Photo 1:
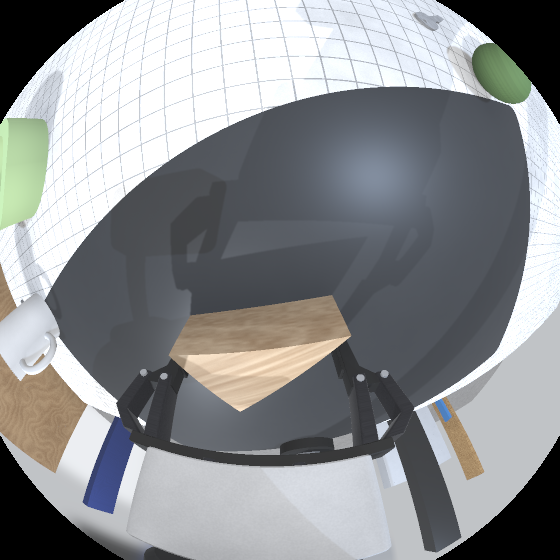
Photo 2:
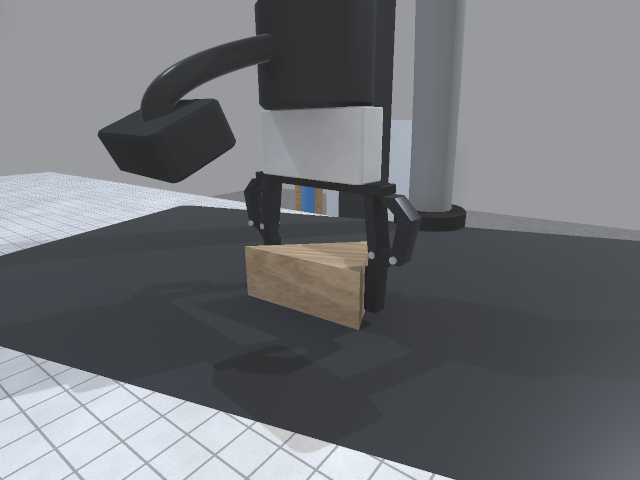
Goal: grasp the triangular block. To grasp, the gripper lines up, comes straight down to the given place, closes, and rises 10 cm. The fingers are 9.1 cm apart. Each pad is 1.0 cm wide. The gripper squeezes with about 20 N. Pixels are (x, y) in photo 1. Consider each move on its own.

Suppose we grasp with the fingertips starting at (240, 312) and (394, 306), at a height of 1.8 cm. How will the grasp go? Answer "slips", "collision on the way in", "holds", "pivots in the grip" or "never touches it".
slips

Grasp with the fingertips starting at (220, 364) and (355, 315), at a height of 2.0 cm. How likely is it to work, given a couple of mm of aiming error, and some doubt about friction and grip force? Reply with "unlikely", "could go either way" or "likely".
unlikely

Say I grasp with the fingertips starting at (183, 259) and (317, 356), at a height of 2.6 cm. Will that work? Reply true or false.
true

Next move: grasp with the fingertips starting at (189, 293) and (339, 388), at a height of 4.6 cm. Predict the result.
The fingers miss it, and close on air.

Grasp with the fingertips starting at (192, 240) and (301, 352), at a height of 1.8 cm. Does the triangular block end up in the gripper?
Yes

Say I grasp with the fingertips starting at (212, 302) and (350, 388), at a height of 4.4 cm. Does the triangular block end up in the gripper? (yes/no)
no
